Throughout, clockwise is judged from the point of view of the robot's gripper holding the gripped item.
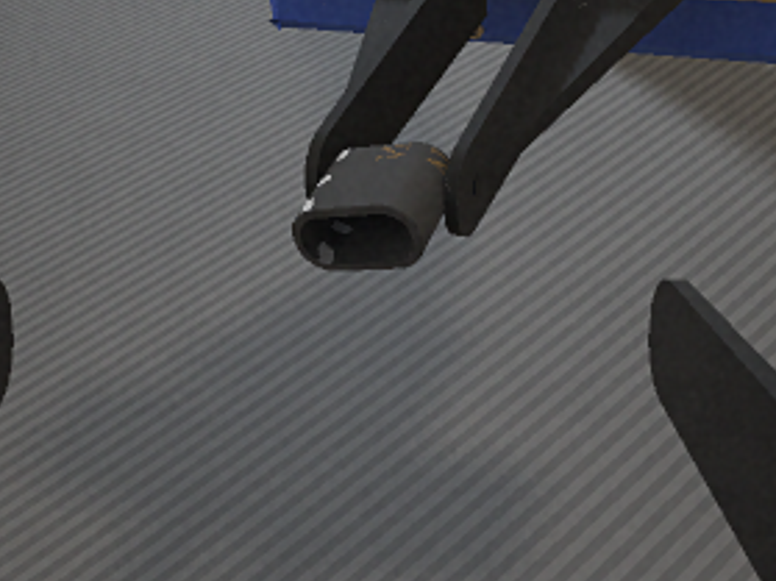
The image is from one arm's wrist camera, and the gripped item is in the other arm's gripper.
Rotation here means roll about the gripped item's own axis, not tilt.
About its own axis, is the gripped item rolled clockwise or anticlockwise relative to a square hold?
clockwise
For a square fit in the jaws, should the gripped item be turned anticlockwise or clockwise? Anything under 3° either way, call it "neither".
anticlockwise
